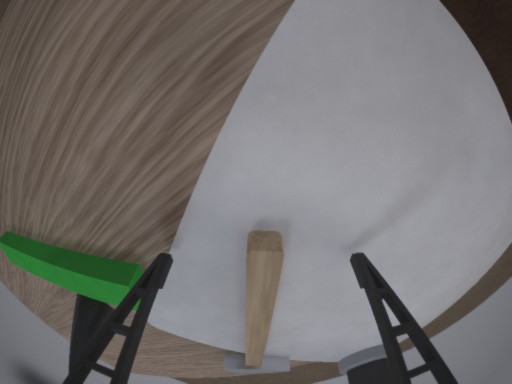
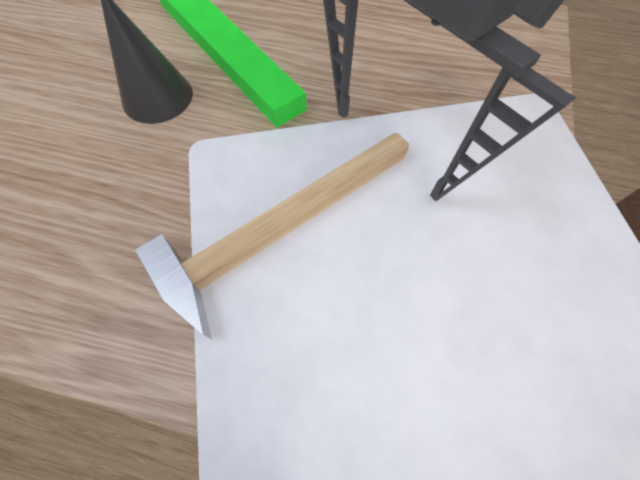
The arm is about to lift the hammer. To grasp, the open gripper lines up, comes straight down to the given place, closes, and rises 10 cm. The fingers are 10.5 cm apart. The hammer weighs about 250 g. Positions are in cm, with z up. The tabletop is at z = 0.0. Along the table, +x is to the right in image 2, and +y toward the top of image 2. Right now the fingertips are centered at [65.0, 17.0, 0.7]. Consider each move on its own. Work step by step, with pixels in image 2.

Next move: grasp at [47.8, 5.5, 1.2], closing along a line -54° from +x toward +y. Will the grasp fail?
Open fingertips: [127, 225] and [191, 341]
Their height above the table: 1.2 cm
Way in: clear.
The fingers overlap it by 0.9 cm from their tips.
They only catch its edge, so the first finger pushes it aside.
Answer: Yes

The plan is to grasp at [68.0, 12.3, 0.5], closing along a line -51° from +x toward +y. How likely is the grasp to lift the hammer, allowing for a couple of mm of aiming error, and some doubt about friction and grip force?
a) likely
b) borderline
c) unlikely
Open fingertips: [383, 160] and [480, 247]
Their height above the table: 0.5 cm
Way in: a finger hits the hammer at [381, 152].
Answer: c

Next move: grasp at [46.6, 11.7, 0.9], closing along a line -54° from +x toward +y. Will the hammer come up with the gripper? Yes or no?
Open fingertips: [131, 161] and [189, 256]
Their height above the table: 0.9 cm
Way in: a finger hits the hammer at [193, 256].
Answer: No

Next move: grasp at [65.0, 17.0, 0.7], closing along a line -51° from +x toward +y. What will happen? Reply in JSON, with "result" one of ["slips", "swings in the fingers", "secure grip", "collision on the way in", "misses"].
Open fingertips: [346, 116] and [431, 193]
Their height above the table: 0.7 cm
Way in: clear.
The fingers overlap it by 0.9 cm from their tips.
Width at the pads: 1.8 cm
Once gripped, the pads press on it head-on.
Weight: about 250 g
Center of mass: [195, 269], 18.1 cm horizontally from the middle of where it's gripped
That's more twist than the pads can resist.
Answer: {"result": "swings in the fingers"}

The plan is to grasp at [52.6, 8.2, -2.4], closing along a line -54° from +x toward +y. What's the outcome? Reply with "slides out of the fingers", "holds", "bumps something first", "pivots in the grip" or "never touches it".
Open fingertips: [209, 217] and [274, 313]
Their height above the table: -2.4 cm
Way in: a finger hits the table at [274, 304].
Answer: bumps something first
